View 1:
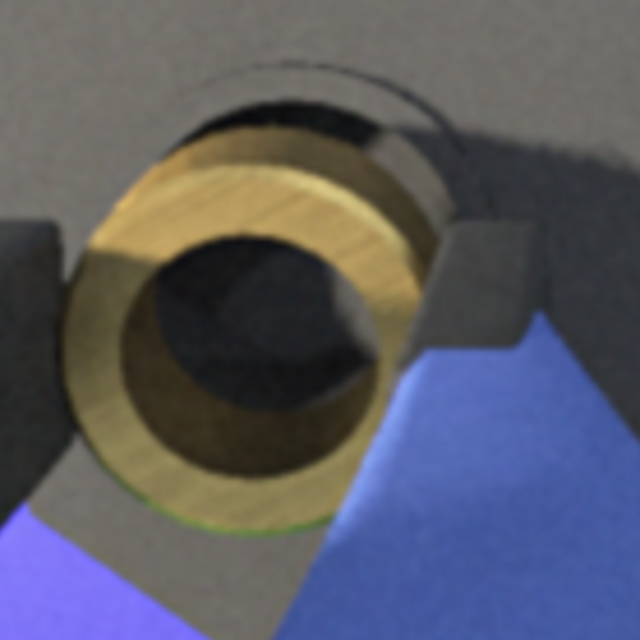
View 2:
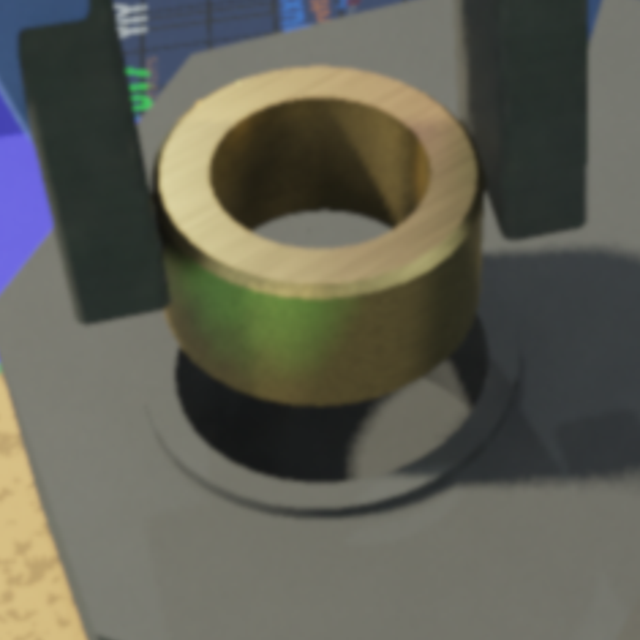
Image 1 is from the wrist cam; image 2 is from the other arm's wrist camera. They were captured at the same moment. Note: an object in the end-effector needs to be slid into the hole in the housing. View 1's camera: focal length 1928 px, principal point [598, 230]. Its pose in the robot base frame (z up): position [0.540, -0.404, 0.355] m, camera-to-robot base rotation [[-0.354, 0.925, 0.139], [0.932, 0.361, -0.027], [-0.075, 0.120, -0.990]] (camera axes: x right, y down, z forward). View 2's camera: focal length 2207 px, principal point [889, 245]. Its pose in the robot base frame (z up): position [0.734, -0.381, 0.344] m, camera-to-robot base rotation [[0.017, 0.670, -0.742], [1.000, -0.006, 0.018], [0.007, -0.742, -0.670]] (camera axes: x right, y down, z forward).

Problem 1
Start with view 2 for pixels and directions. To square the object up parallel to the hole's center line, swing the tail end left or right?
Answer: left

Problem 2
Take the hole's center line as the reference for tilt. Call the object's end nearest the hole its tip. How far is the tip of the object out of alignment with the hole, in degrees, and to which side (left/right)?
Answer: 3 degrees, left

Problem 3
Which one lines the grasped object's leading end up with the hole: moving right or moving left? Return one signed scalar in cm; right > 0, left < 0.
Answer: 0.01
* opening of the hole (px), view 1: [297, 268]
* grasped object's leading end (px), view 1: [273, 301]
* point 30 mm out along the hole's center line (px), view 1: [231, 369]
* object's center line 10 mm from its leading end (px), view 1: [259, 337]
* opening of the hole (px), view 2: [333, 360]
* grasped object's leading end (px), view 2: [323, 285]
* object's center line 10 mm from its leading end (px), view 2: [321, 213]
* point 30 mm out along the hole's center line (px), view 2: [309, 146]
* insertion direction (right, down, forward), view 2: [-0.11, 0.68, 0.72]
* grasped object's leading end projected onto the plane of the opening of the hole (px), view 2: [332, 360]
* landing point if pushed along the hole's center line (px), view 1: [296, 268]
